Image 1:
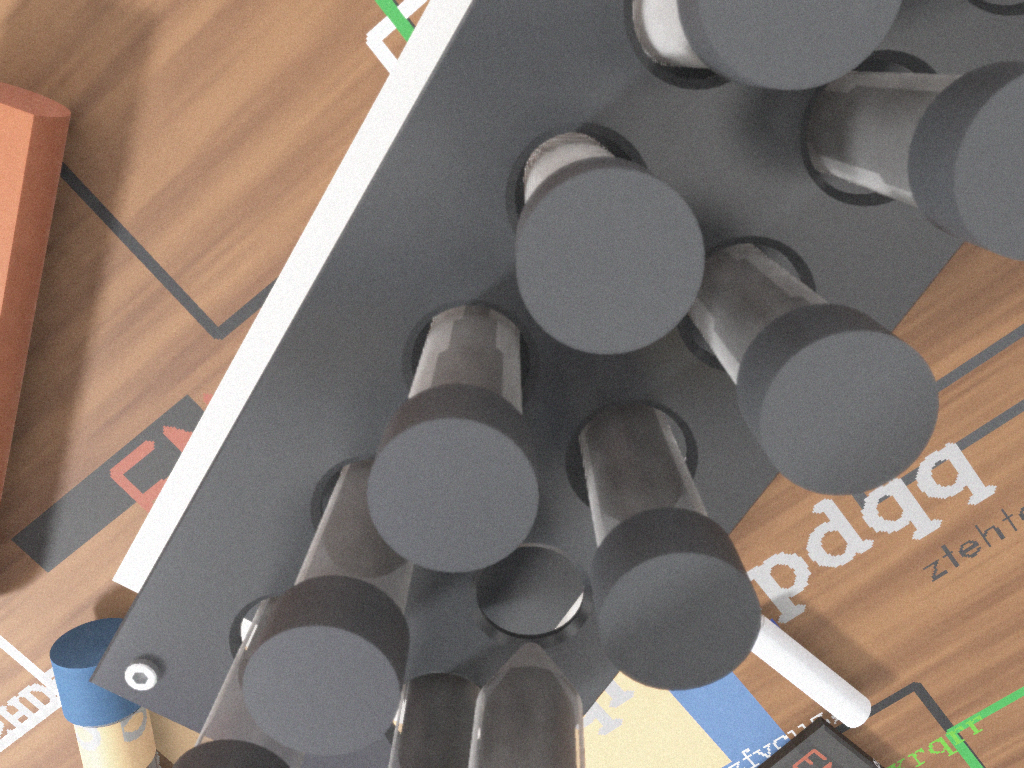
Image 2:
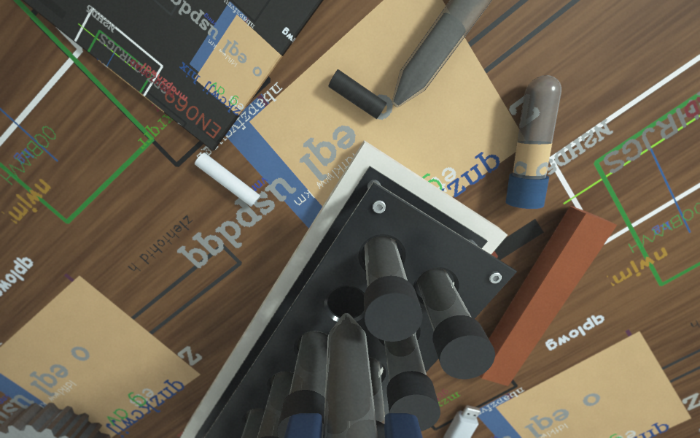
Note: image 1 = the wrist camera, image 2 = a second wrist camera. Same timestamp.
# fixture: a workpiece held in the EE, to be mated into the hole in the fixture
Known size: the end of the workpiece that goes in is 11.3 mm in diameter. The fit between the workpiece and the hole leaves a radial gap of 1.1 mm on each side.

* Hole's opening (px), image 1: [530, 597]
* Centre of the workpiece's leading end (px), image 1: [531, 652]
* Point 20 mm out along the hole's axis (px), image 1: [534, 706]
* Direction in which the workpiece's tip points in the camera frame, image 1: [0.04, -0.33, 0.94]
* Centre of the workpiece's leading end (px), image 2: [346, 316]
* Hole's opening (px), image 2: [346, 304]
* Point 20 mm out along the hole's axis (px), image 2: [345, 345]
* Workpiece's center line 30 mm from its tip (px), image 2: [349, 397]
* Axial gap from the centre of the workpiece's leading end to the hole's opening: 8.8 mm
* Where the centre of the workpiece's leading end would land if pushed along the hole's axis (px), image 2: [346, 300]
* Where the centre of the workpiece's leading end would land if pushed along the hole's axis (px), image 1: [529, 609]

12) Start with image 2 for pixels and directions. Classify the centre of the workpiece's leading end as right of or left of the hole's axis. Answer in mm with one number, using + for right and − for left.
0.0

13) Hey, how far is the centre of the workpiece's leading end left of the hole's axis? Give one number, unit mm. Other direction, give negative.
0.0

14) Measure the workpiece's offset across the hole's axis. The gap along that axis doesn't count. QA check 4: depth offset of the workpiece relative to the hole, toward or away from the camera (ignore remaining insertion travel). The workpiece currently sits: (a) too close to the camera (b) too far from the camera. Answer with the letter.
a

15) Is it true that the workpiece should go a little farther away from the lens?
Yes

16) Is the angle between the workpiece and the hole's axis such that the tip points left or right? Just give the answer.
Left

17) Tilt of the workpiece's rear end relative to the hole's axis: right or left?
Right

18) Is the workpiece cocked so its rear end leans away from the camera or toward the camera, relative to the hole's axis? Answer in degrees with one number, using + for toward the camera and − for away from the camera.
-1

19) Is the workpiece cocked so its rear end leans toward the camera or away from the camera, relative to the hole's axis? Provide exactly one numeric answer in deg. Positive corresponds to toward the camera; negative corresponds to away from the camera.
-1

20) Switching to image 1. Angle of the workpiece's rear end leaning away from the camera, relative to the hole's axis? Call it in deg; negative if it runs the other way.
-1

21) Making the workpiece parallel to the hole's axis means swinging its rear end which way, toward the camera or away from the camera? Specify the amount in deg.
Away, 1°
